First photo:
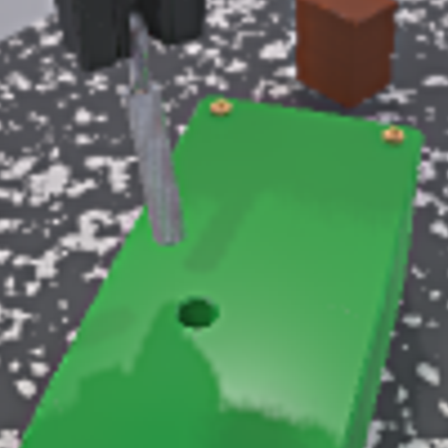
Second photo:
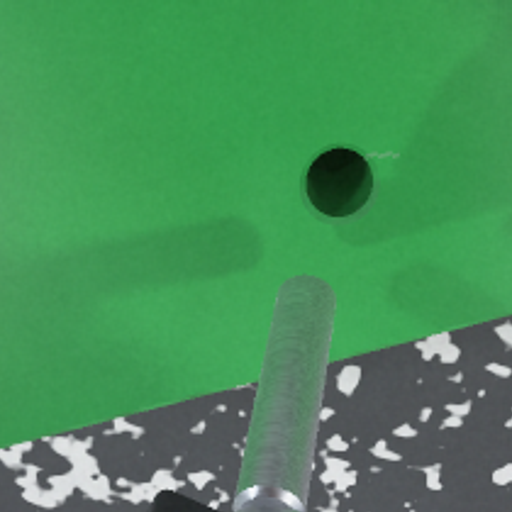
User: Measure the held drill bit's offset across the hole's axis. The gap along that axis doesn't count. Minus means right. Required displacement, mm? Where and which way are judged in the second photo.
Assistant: -4 mm
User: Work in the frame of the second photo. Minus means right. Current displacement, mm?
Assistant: 4 mm
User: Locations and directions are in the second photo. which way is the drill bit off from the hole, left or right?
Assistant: left
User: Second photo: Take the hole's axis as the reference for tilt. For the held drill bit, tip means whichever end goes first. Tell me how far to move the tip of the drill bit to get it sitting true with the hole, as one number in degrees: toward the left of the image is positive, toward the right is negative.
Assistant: 10°
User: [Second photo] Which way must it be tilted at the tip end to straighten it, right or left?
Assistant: left
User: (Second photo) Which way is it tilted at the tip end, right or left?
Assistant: right
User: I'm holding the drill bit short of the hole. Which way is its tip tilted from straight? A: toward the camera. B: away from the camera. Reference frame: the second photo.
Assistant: A
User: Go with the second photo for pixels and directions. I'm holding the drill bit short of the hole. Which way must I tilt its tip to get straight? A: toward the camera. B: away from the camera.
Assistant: B
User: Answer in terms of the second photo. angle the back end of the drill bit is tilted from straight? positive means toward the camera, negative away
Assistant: -12°
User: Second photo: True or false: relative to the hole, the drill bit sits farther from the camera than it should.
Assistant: True
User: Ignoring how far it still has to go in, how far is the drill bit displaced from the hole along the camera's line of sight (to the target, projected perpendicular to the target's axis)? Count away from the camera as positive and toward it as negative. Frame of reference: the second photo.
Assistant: +6 mm
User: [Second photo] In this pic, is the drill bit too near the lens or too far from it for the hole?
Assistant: Too far
